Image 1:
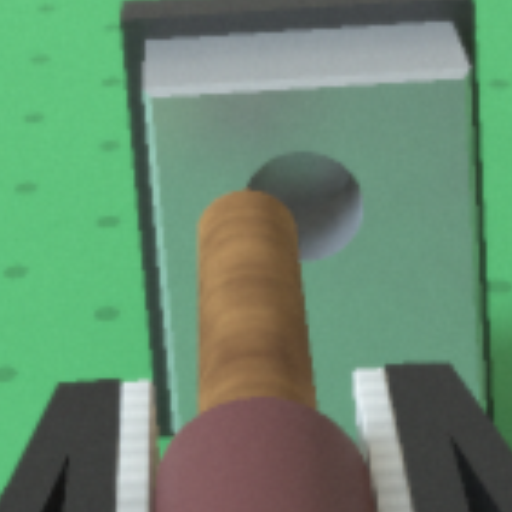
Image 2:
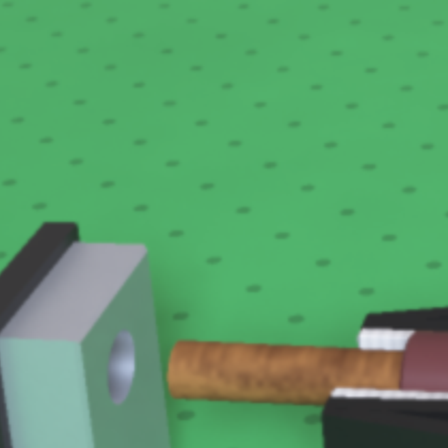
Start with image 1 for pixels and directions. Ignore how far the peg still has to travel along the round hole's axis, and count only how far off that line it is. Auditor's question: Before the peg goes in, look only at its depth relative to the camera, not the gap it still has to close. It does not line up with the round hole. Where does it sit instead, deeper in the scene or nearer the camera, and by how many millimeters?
Nearer the camera, 3.0 mm

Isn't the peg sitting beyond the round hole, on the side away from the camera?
No

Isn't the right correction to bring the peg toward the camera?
No

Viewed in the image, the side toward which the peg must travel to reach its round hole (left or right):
Right

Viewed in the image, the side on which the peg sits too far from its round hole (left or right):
Left
